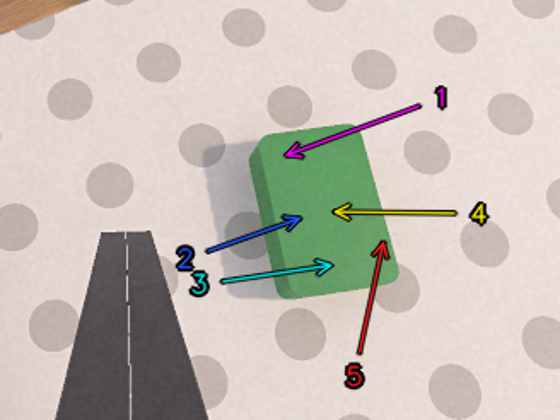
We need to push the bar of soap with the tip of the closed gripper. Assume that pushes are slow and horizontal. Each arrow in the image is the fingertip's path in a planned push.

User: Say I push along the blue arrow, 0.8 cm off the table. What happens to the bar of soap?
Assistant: It slides along with almost no turn.
